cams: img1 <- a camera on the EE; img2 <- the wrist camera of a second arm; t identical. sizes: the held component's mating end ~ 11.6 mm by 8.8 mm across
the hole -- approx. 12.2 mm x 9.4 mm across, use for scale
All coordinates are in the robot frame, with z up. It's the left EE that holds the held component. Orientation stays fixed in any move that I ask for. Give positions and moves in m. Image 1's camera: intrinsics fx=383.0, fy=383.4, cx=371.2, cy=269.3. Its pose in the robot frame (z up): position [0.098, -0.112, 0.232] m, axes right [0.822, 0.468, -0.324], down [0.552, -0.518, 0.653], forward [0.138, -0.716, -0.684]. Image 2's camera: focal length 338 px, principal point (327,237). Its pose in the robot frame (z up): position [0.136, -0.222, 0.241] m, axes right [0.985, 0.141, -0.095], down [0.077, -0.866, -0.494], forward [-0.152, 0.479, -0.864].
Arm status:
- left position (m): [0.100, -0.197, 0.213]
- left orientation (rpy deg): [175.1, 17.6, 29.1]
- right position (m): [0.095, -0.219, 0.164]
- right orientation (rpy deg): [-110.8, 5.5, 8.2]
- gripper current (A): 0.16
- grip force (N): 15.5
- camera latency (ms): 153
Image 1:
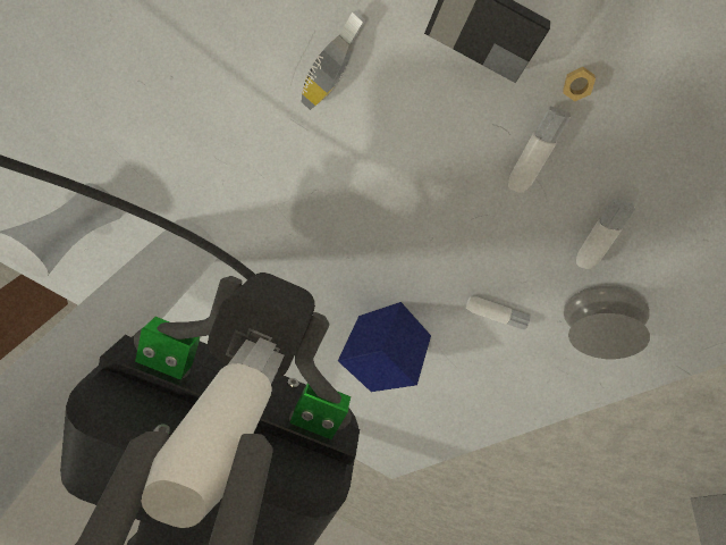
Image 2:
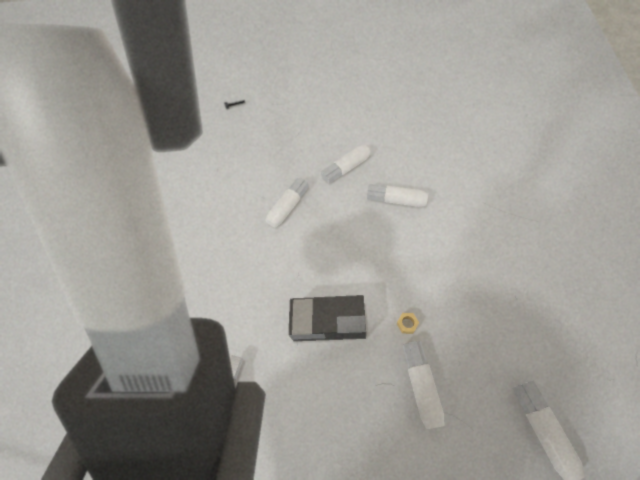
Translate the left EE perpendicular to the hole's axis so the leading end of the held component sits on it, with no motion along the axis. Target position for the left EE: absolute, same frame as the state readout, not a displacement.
[0.097, -0.197, 0.213]
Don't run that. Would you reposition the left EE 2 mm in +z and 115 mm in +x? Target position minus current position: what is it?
[0.115, 0.000, 0.002]
